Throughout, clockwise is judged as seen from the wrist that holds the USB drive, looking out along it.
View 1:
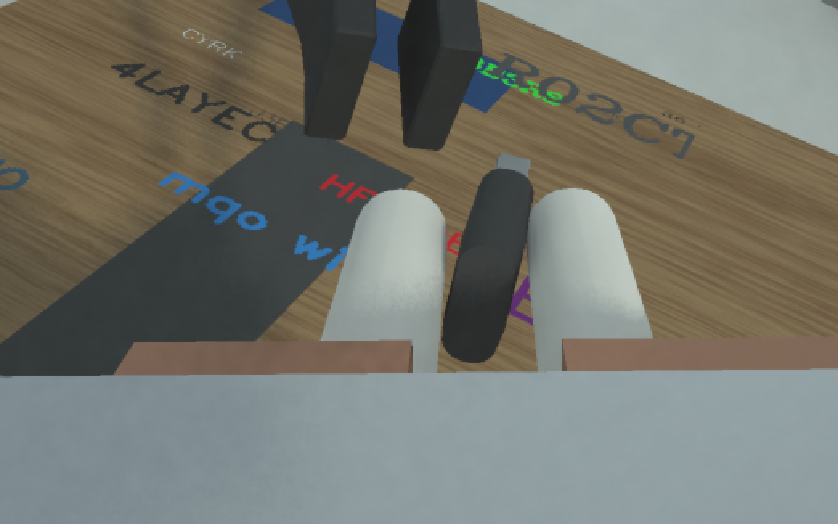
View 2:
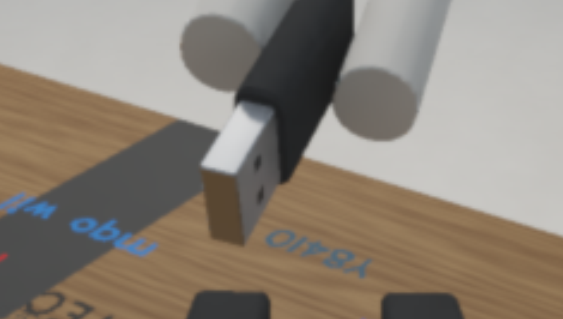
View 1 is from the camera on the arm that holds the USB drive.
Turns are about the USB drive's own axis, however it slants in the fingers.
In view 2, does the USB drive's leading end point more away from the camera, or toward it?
Toward
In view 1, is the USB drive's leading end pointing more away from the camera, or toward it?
Away
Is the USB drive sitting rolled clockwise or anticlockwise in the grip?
Clockwise
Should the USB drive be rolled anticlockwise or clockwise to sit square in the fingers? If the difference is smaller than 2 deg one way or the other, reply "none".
Anticlockwise
